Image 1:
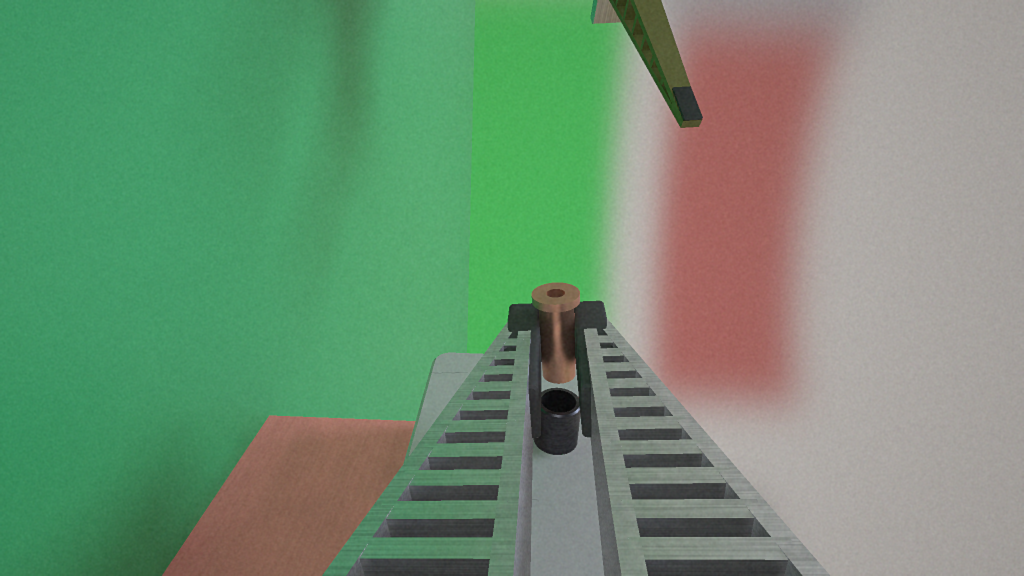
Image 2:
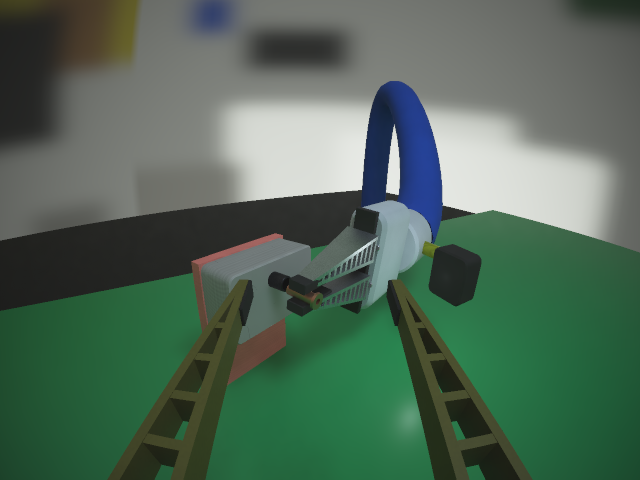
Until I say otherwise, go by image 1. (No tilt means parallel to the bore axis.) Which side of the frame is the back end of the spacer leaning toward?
Left
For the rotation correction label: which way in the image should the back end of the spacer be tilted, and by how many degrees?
Right, 6°
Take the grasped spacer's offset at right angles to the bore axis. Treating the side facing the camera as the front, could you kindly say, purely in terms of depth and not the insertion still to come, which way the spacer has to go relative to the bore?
Toward the front
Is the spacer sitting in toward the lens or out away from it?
out
